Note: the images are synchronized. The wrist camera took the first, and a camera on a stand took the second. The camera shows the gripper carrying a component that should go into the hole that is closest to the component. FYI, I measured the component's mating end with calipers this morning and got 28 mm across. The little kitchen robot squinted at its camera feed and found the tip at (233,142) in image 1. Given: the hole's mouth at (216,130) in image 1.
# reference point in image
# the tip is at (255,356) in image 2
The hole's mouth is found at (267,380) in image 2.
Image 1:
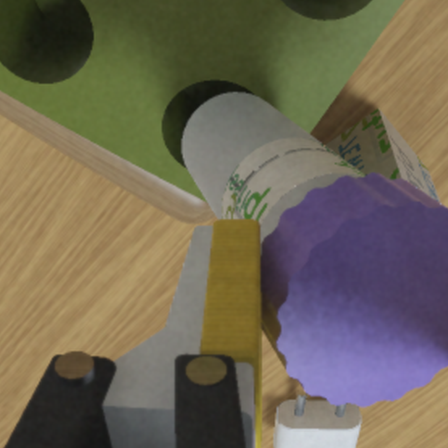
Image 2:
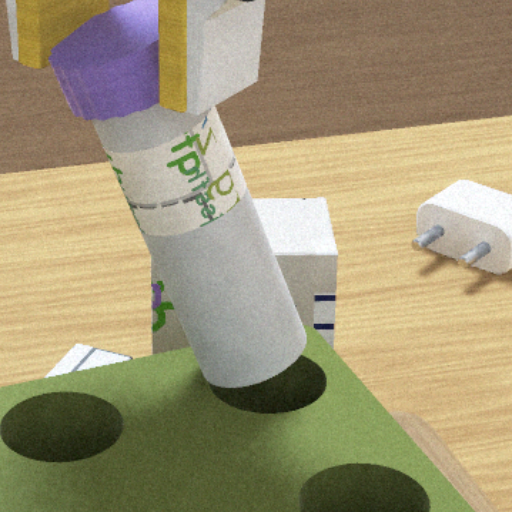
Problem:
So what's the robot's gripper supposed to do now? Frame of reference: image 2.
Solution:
Swing the component's tail end 21° to the right, pivoting on its tip. Move the component 3 mm to the right and 4 mm toward the viewer. Then guide it straight in.
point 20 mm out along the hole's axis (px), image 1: (211,168)
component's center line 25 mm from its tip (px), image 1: (259,171)
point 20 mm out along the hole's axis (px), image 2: (269,311)
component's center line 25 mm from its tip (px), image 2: (221,275)
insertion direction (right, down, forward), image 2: [-0.01, 0.89, 0.46]
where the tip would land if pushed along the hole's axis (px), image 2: (255,371)
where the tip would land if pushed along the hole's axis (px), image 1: (233,134)

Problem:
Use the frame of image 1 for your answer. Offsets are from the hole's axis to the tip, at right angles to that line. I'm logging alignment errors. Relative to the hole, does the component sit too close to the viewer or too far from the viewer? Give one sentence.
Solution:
It sits too far from the viewer.

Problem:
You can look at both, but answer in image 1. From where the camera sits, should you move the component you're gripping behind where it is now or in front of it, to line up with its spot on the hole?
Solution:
In front
